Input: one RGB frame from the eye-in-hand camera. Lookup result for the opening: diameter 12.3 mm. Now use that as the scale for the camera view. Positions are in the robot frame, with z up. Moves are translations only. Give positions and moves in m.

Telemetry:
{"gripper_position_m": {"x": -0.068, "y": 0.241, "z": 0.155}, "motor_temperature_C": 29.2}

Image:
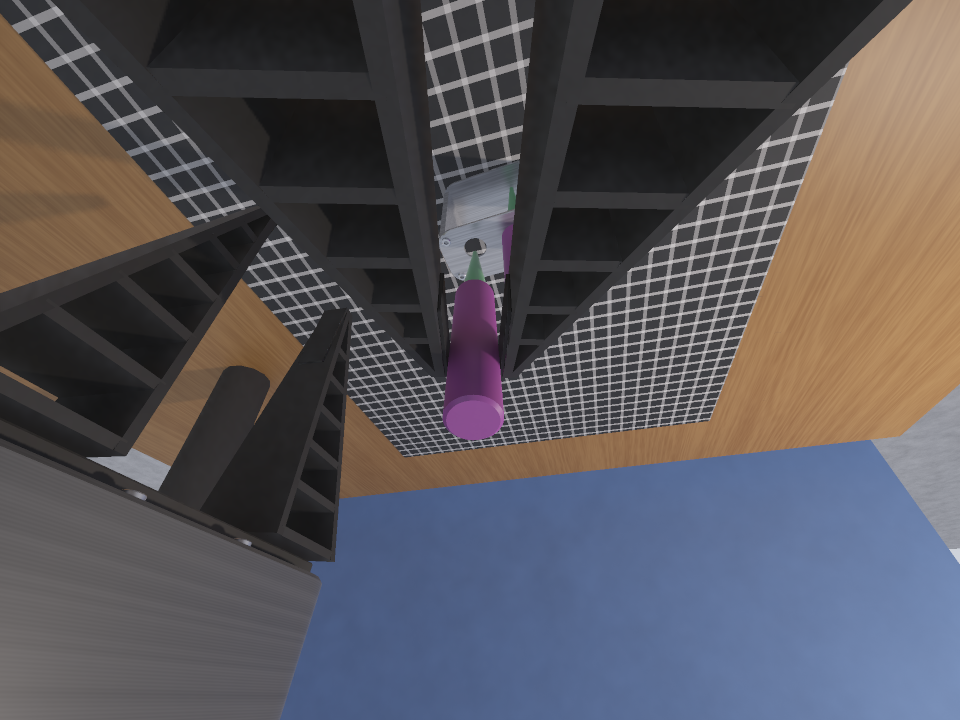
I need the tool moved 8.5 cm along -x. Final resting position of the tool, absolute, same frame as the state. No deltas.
{"x": -0.153, "y": 0.241, "z": 0.155}
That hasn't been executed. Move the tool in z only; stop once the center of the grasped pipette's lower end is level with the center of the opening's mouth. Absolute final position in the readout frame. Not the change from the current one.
{"x": -0.068, "y": 0.241, "z": 0.143}
